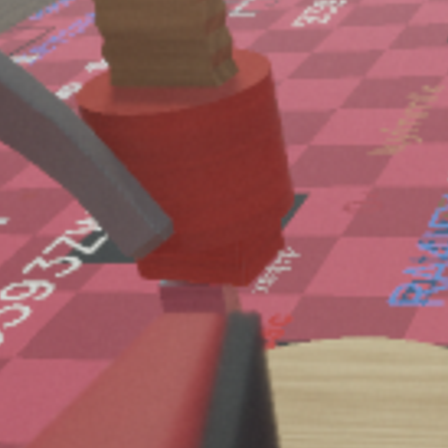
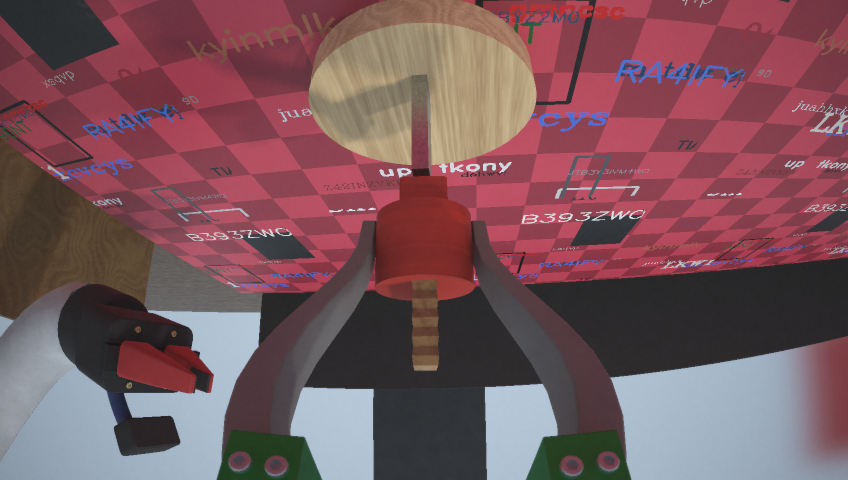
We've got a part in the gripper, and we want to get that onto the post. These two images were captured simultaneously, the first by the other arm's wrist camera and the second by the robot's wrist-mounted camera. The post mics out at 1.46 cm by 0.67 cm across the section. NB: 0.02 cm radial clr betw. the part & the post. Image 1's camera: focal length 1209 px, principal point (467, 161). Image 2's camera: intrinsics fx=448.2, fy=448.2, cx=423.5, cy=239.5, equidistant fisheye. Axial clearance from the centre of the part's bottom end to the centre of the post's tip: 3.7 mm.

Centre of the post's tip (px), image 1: (195, 277)
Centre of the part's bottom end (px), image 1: (213, 262)
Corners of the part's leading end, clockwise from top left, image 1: (137, 279), (181, 238), (287, 245), (248, 287)
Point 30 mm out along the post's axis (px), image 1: (166, 145)
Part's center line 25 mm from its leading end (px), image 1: (189, 151)
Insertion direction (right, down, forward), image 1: [0.11, 0.91, 0.40]
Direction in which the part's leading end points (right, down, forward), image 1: [0.11, 0.91, 0.40]
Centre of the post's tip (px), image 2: (422, 177)
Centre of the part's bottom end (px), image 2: (423, 191)
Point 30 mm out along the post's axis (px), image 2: (422, 248)
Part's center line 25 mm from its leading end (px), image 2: (424, 250)
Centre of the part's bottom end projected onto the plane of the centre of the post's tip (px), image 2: (423, 183)
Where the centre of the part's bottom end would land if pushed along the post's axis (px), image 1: (216, 277)
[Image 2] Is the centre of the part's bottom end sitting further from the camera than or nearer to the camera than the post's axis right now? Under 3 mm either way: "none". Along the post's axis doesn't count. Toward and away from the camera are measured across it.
Further
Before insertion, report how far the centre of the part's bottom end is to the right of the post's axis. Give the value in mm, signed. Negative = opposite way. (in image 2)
0.4
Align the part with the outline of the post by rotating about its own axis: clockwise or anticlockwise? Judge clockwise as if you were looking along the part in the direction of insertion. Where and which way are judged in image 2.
Anticlockwise
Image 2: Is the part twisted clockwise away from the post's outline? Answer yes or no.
Yes
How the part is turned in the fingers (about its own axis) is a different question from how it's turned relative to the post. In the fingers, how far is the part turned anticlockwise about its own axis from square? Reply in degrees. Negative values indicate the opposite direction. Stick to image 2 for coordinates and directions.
0
